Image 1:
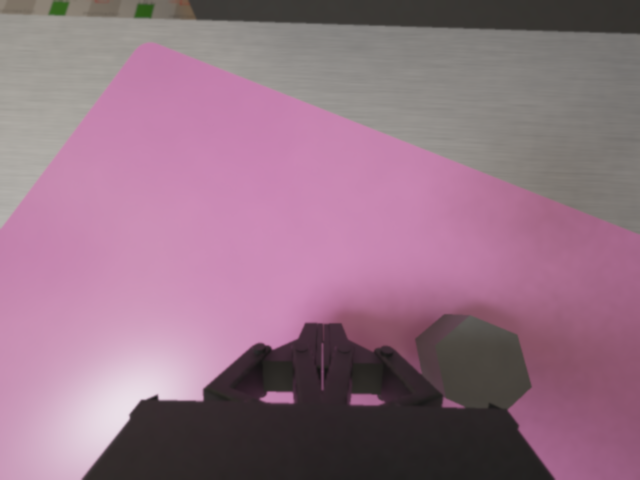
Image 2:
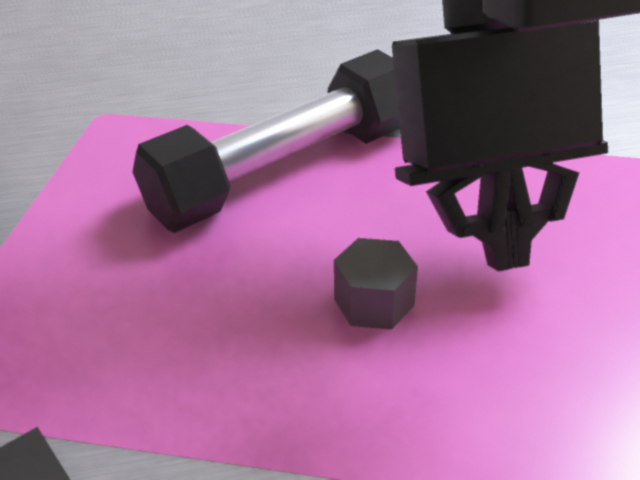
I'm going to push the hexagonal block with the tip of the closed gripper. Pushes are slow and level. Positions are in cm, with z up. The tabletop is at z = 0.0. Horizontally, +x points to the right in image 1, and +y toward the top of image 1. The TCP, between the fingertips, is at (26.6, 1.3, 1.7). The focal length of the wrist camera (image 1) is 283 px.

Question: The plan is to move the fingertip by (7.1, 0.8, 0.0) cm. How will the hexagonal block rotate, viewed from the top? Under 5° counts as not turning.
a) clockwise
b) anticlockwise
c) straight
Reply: a

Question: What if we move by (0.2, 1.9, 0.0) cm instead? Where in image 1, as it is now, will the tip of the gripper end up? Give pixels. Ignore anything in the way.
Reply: (326, 292)
